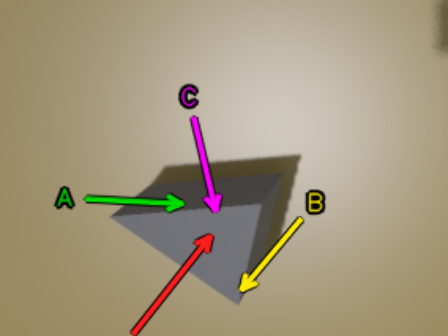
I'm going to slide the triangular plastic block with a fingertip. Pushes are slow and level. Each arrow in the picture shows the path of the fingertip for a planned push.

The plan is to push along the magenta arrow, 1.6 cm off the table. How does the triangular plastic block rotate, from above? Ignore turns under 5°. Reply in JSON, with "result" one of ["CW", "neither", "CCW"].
{"result": "neither"}

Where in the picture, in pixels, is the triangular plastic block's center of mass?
(218, 224)

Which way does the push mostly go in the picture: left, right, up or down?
down

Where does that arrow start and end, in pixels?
From (194, 118) to (215, 209)
